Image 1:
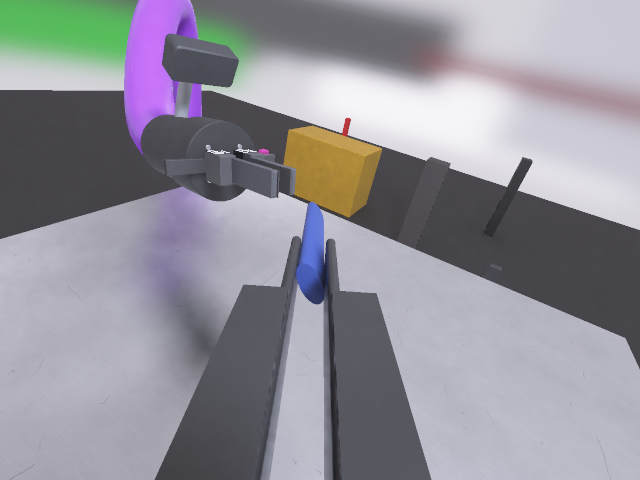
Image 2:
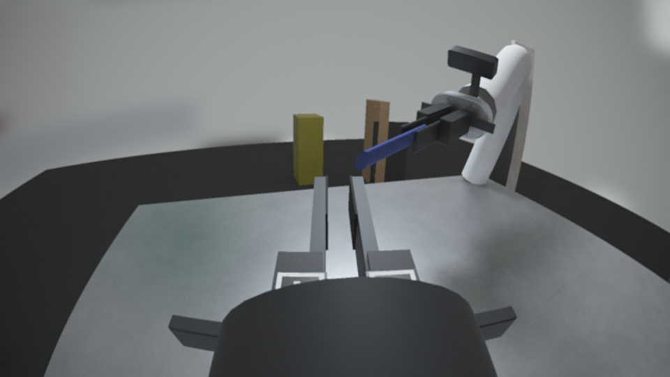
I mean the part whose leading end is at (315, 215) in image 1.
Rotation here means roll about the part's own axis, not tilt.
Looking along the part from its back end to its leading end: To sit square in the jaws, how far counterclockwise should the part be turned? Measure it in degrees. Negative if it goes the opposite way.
-25
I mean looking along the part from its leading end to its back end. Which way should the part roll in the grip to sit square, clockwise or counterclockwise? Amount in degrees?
25° counterclockwise
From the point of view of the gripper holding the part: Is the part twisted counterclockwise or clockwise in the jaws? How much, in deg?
25° counterclockwise
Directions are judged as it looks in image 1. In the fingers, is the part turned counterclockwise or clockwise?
counterclockwise
